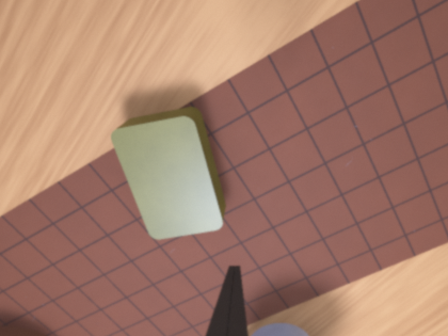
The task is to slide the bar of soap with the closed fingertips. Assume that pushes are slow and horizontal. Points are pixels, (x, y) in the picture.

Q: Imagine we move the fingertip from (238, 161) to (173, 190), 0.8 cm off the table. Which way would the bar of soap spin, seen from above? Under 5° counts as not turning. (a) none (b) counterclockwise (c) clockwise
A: c
